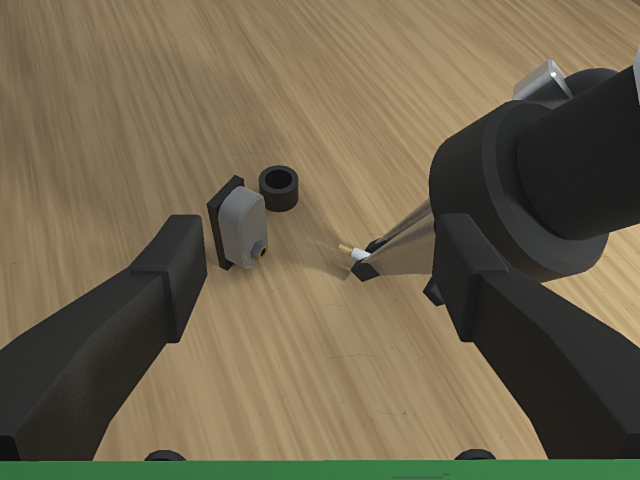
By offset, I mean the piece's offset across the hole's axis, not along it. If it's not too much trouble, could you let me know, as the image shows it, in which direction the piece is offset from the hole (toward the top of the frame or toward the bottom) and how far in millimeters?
Toward the top of the frame, 24.6 mm

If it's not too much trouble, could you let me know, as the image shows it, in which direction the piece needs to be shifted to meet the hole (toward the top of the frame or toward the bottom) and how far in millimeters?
Toward the bottom of the frame, 24.6 mm

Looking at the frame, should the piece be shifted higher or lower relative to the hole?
Lower

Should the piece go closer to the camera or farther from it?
Closer
